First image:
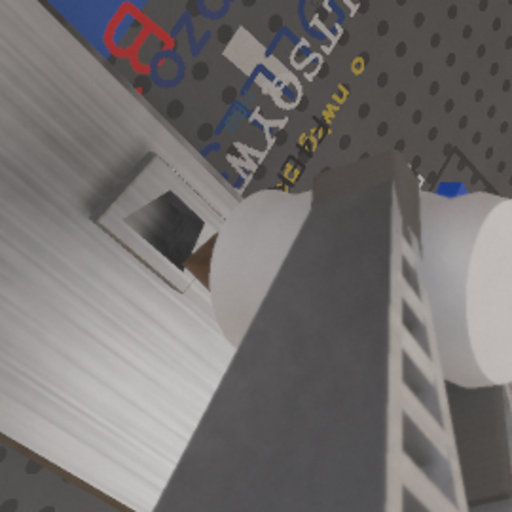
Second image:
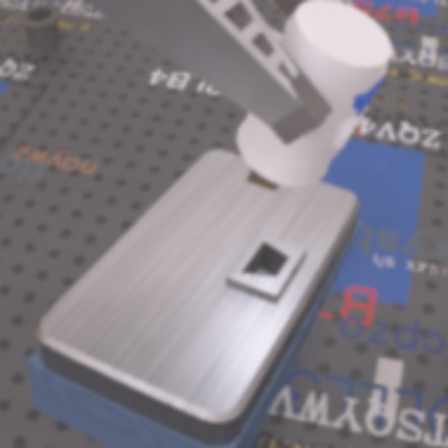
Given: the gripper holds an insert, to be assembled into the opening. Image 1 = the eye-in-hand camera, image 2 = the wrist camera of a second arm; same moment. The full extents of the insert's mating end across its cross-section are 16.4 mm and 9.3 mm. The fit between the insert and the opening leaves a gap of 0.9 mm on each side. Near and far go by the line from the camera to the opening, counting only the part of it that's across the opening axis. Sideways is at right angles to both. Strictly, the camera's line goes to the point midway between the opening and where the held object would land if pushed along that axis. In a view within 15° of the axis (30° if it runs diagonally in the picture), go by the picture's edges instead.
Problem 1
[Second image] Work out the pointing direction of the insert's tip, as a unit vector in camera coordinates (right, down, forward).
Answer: [-0.32, 0.64, 0.70]

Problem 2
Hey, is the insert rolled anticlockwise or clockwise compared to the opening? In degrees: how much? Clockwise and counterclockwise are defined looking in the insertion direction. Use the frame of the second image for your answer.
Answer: clockwise, 1°

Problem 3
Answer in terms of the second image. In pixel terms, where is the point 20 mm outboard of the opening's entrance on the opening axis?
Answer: (273, 214)

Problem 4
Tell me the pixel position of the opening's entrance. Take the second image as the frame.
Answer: (267, 261)

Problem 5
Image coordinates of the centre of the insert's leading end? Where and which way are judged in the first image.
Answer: (218, 268)

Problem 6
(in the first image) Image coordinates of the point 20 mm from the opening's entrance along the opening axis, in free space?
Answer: (216, 248)

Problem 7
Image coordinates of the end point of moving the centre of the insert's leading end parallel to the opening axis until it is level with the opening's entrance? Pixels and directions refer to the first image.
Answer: (144, 231)

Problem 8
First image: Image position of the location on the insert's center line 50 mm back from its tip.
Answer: (458, 287)

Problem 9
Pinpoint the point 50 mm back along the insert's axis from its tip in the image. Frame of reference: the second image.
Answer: (331, 55)

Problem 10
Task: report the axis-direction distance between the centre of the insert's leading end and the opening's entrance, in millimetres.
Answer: 31.3 mm

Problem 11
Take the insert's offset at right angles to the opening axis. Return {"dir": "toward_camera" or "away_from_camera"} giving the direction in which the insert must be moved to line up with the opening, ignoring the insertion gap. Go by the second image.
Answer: {"dir": "toward_camera"}

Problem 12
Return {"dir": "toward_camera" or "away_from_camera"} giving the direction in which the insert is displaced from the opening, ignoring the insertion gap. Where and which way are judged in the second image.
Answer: {"dir": "away_from_camera"}

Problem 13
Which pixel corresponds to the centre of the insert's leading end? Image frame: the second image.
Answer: (269, 174)

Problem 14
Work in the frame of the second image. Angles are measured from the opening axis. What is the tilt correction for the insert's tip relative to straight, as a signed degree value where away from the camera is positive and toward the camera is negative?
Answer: -12°

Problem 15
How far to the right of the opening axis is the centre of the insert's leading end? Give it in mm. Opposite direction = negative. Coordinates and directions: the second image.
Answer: -2.9

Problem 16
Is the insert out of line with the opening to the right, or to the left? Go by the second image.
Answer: left

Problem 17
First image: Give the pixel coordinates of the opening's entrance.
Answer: (171, 226)

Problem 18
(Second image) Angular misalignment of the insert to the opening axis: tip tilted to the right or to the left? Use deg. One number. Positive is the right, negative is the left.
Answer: -15

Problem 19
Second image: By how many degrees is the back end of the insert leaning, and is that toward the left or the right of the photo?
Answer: 15°, toward the right.

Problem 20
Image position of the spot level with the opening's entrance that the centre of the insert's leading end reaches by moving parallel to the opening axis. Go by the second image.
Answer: (260, 251)

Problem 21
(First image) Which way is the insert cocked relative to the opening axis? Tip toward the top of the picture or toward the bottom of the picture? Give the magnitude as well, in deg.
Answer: down, 16°

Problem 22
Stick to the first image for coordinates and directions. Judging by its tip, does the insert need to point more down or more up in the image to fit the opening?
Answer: up
